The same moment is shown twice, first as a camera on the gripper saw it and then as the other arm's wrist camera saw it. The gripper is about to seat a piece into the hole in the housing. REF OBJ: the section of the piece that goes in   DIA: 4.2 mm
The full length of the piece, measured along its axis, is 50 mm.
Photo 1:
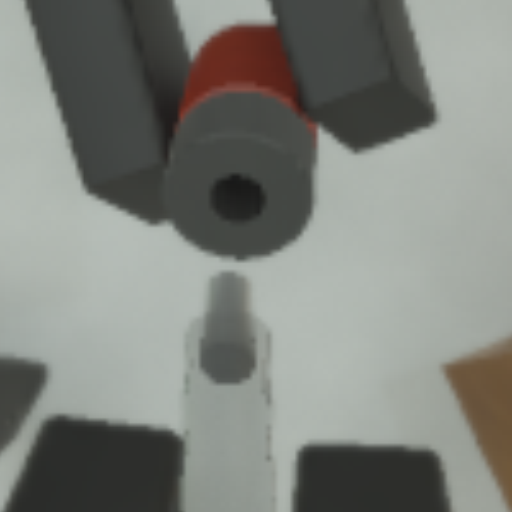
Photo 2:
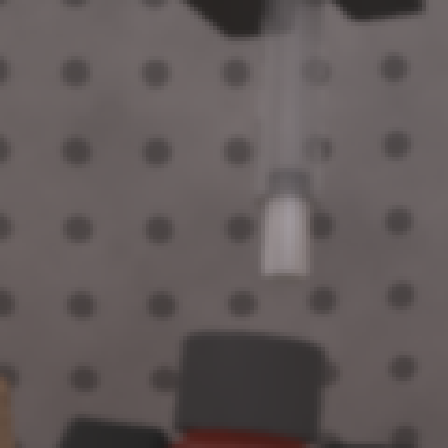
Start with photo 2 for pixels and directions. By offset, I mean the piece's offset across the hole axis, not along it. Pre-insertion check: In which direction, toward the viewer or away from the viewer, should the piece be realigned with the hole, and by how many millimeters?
Toward the viewer, 4 mm
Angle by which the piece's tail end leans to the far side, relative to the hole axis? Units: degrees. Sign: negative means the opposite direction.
3
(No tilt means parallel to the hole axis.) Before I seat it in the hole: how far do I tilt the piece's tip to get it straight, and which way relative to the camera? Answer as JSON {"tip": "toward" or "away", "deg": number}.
{"tip": "away", "deg": 3}
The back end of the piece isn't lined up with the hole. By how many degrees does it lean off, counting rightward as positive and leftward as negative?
-3°
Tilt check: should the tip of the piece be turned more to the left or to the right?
left
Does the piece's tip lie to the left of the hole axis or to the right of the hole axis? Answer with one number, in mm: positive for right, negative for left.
2
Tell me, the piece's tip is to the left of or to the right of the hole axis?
Right
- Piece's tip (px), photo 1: [228, 291]
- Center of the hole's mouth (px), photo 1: [237, 198]
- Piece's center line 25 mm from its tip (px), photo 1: [226, 473]
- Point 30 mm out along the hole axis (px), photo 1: [207, 389]
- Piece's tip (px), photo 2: [284, 278]
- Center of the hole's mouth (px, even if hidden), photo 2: [254, 343]
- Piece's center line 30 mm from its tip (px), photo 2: [294, 12]
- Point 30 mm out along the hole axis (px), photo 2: [280, 52]
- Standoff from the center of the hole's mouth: 8 mm
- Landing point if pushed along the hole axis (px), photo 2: [278, 353]
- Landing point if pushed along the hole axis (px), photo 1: [235, 247]
